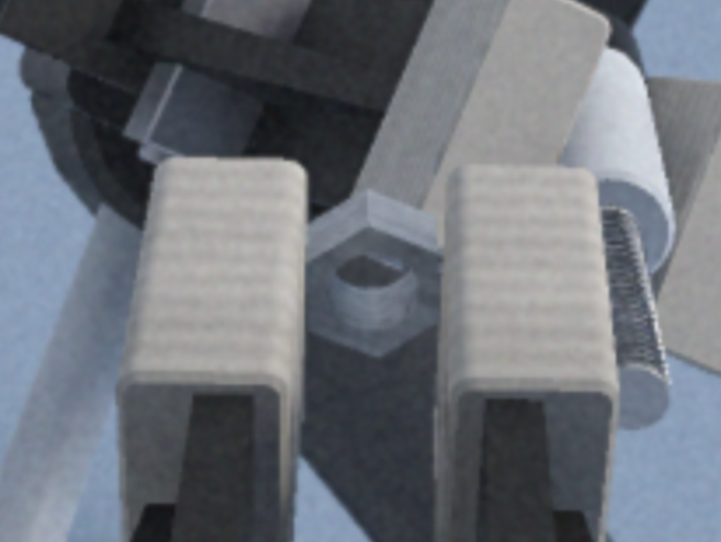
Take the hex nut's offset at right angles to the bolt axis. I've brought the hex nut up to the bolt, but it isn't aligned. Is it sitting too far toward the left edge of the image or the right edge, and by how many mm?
The left edge, 18.8 mm

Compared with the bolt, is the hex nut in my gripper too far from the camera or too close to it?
It's too close to the camera.
